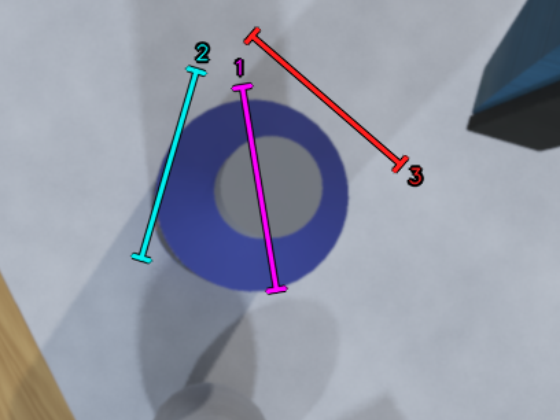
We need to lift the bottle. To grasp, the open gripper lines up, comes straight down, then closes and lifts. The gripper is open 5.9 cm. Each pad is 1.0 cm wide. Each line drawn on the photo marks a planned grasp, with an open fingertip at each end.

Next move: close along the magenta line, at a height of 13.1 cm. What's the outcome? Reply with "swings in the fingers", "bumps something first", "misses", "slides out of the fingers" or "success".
success
